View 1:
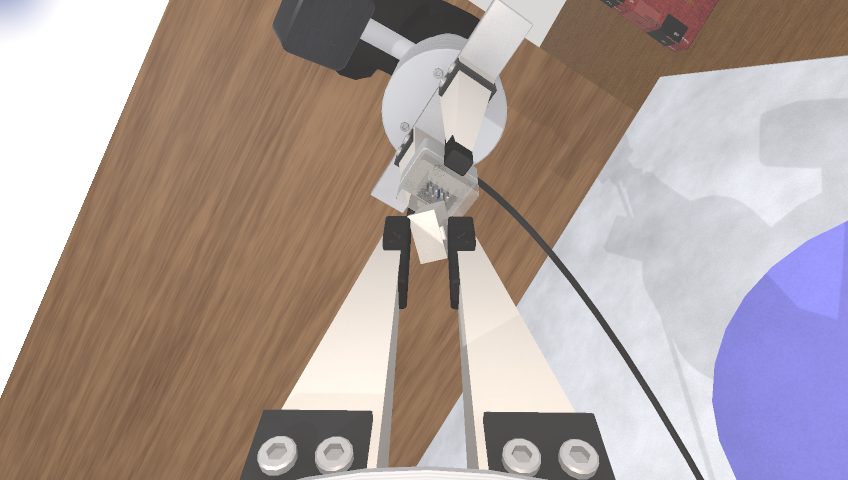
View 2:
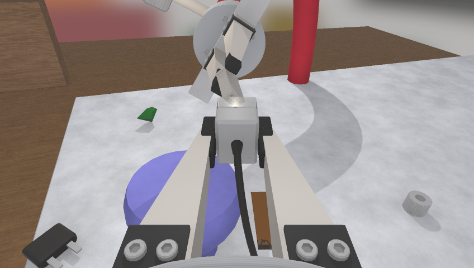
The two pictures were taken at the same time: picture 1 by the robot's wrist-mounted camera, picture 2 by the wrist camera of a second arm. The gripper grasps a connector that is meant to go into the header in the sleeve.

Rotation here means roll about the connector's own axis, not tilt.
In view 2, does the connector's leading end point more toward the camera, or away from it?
toward
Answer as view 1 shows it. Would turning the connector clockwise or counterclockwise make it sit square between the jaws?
clockwise
